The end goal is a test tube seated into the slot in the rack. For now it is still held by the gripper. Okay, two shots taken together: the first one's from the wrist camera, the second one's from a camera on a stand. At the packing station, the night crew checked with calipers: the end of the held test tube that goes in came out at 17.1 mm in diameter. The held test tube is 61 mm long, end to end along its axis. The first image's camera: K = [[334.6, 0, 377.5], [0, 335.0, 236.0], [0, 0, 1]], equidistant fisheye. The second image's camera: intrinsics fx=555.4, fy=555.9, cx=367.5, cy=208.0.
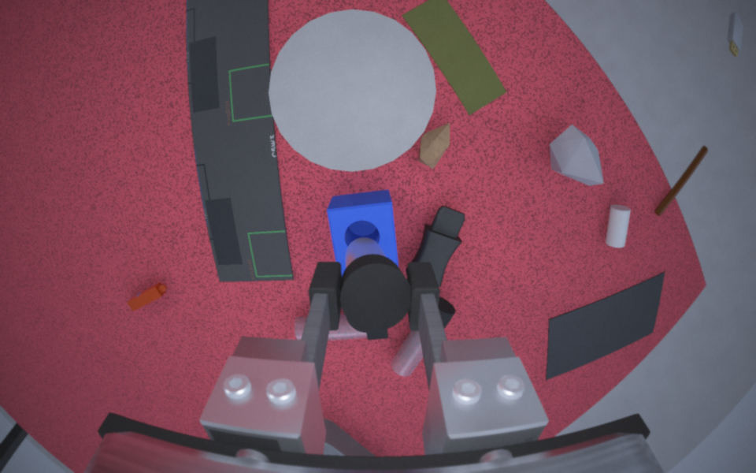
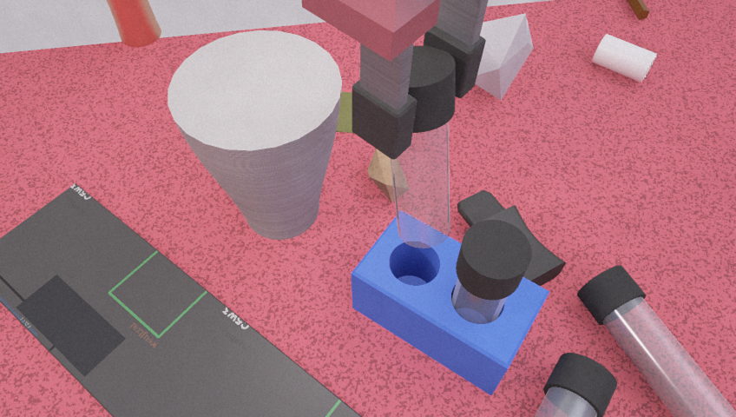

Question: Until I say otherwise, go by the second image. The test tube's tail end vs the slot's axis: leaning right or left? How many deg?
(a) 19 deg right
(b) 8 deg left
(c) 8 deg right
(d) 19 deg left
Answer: b
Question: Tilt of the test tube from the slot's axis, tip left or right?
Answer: Right
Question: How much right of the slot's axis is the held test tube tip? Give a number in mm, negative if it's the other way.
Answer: 2
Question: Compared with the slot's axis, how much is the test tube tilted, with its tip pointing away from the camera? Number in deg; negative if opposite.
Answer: -10
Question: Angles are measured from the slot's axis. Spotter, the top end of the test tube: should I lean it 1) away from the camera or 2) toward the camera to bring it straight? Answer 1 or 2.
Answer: 2
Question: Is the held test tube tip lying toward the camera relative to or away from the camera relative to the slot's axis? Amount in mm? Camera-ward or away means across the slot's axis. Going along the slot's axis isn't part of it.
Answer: 0 mm
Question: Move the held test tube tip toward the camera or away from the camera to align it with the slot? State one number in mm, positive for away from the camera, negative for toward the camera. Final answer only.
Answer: 0
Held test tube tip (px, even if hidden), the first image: (363, 255)
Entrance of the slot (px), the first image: (362, 237)
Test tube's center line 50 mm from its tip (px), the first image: (373, 287)
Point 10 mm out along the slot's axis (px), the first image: (361, 244)
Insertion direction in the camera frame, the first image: [-0.03, -0.35, 0.94]
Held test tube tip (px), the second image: (423, 230)
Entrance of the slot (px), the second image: (414, 262)
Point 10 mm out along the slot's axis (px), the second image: (416, 248)
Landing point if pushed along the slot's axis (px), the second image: (418, 262)
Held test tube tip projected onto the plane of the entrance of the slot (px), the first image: (364, 239)
